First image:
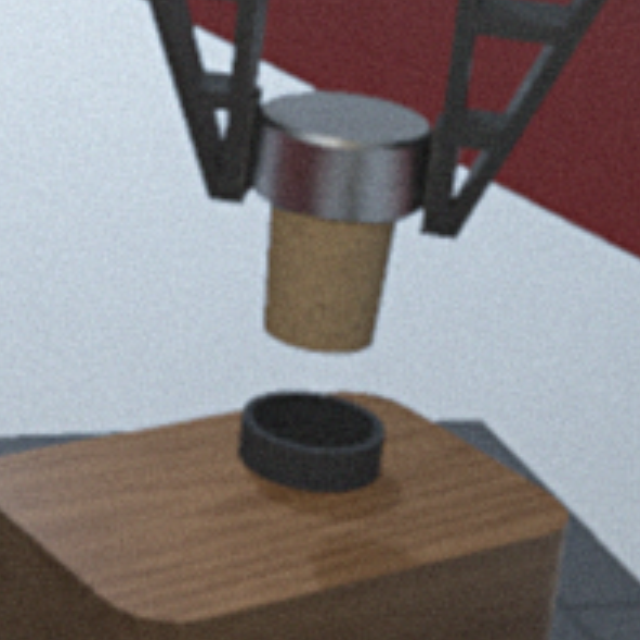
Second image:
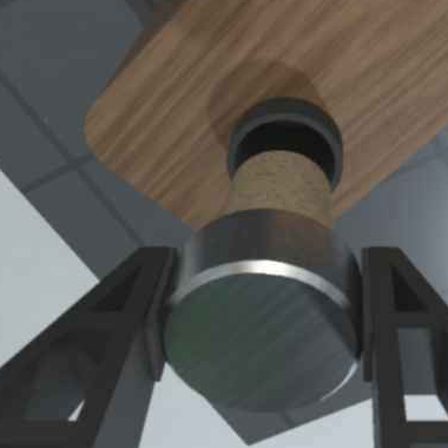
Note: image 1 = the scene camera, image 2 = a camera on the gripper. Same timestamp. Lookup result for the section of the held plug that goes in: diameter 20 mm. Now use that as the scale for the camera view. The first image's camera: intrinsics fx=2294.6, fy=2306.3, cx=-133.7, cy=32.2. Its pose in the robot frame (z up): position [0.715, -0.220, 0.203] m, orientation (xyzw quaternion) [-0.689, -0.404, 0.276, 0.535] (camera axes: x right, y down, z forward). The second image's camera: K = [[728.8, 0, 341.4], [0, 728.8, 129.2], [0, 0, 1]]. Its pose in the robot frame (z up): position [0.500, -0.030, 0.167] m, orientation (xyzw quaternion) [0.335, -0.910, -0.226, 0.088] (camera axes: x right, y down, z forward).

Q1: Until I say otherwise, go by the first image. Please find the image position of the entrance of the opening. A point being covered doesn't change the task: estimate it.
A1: [313, 420]

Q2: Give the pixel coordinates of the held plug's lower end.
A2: [318, 332]

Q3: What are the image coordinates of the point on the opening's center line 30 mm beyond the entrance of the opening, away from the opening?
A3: [332, 252]

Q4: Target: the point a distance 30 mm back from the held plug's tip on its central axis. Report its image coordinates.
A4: [340, 157]

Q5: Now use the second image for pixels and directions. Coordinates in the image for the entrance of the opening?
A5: [284, 164]

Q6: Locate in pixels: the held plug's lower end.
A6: [280, 193]

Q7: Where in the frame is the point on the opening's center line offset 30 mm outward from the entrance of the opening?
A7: [274, 256]

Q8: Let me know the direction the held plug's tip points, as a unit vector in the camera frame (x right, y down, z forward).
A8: [0.00, -0.48, 0.87]

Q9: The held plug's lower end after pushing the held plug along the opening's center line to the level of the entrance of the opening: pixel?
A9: [286, 145]

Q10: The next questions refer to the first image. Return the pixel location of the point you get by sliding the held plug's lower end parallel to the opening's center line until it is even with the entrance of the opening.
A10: [306, 430]

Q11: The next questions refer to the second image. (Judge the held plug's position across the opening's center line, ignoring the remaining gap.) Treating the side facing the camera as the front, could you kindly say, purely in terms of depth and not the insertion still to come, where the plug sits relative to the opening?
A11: In front of it

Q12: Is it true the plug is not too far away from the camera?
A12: Yes

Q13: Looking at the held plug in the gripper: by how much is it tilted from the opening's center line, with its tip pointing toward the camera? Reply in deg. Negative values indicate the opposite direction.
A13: 1

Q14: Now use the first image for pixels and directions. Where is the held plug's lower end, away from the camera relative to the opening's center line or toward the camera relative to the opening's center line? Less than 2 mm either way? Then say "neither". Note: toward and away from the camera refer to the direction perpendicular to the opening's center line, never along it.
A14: Toward

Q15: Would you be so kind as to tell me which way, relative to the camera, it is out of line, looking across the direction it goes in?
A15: Toward the camera
